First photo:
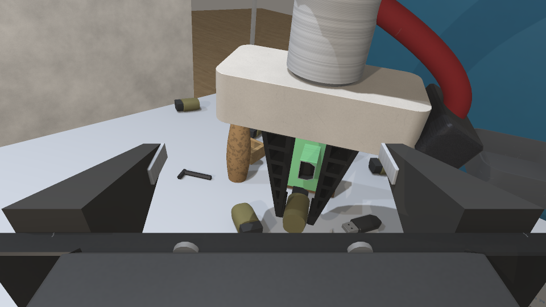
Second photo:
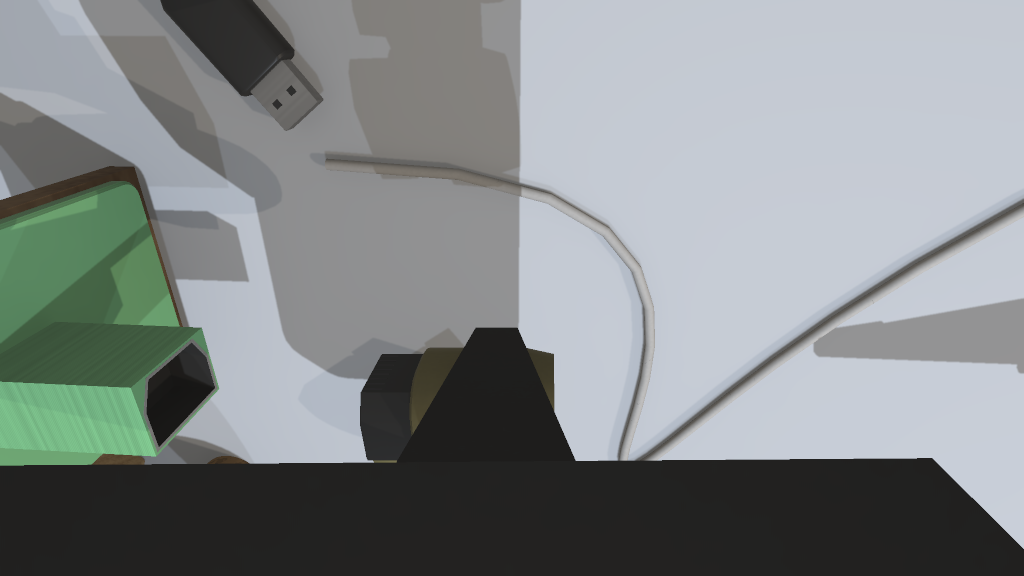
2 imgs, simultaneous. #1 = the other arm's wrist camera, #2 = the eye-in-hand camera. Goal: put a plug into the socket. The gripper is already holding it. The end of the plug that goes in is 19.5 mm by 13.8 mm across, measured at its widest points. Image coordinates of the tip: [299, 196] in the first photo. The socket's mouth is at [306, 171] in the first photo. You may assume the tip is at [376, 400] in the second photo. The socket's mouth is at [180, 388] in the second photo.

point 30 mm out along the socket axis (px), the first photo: [301, 188]
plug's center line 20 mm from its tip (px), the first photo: [296, 210]
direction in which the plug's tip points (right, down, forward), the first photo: [0.19, -0.50, 0.85]
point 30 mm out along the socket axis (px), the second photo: [319, 394]
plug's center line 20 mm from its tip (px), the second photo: [472, 401]
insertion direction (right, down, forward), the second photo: [-1.00, -0.03, 0.06]
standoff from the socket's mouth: 42 mm
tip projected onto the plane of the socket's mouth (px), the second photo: [177, 391]
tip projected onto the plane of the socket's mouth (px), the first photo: [306, 170]

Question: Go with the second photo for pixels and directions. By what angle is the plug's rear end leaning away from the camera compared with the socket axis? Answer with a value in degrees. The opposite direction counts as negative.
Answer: -1

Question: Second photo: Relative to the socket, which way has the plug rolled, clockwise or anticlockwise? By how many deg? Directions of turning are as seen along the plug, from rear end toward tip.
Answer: 1° clockwise

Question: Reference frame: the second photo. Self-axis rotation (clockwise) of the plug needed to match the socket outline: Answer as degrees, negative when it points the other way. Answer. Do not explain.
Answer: -1

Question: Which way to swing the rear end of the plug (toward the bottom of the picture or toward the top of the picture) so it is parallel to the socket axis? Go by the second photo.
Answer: down

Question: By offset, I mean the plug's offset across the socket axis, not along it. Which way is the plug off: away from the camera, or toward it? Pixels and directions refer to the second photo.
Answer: toward

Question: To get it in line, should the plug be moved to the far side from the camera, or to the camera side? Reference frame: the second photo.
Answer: To the far side from the camera, 1 mm.
